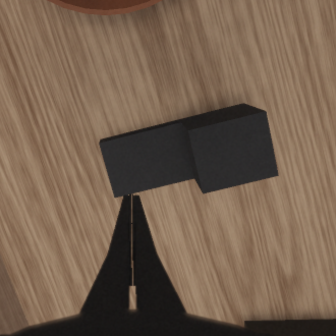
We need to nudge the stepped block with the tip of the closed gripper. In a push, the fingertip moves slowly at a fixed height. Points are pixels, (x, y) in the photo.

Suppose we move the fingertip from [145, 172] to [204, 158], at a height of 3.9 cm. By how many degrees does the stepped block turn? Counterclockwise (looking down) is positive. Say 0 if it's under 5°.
0
